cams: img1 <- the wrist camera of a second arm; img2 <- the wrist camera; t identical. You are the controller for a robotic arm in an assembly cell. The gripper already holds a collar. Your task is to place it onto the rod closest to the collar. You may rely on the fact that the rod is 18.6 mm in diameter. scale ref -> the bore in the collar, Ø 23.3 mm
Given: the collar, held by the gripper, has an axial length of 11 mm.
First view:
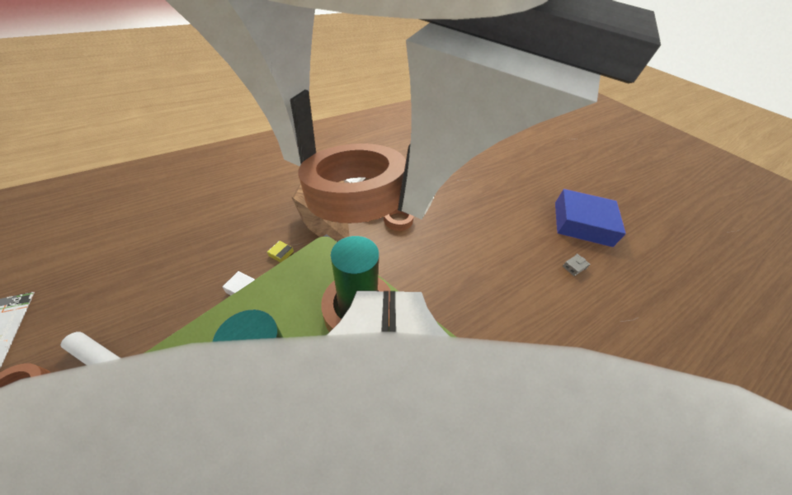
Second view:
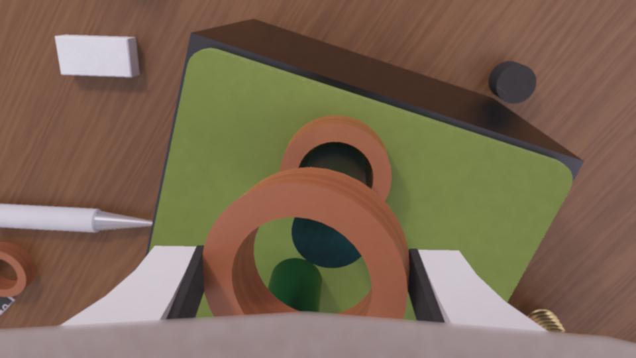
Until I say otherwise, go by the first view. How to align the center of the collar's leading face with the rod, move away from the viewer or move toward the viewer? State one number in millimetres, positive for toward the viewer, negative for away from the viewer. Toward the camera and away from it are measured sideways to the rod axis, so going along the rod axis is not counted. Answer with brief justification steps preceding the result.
The first view: leading end at (356, 194), rod at (355, 253)
The second view: leading end at (314, 258), rod at (330, 233)
Let g be the gap along the axis, d the offset away from the first view's camera, and s the offset to the right in the first view
s ≈ 1.7 mm
In the first view it looks 20.3 mm out along the axis: 0.63 g + 0.78 d - 0.01 s = 20.3
In the second view it looks 4.6 mm out along the axis: 0.46 g - 0.73 d - 0.5 s = 4.6
Solving: g = 23.3 mm, d = 7.2 mm
=> 7.2
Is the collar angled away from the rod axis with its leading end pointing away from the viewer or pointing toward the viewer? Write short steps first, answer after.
Leading end at (356, 194)
10 mm back along its center line: (353, 167)
If it were straight, that would be at (355, 169)
The difference has a component of 3.1 px away from the viewer
At about 1.87 px/mm, that's 3.1 / 1.87 = 1.7 mm
Its tail end leans asin(1.7 / 10) = 10° that way, so its leading end points toward the viewer
=> Toward
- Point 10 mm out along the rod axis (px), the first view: (354, 236)
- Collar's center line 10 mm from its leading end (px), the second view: (300, 283)
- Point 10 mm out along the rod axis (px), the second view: (329, 255)
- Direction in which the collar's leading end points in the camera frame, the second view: [0.21, -0.26, 0.94]
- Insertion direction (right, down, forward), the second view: [0.06, -0.36, 0.93]
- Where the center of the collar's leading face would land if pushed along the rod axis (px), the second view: (321, 205)
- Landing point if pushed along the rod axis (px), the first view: (358, 239)
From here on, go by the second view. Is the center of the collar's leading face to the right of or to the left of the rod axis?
Left
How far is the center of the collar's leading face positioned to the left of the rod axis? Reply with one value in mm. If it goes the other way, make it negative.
2.9
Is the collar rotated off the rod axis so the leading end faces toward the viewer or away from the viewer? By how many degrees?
Away, 5 degrees
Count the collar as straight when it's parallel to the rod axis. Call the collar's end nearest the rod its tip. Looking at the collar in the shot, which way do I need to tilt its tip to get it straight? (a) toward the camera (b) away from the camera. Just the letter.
a
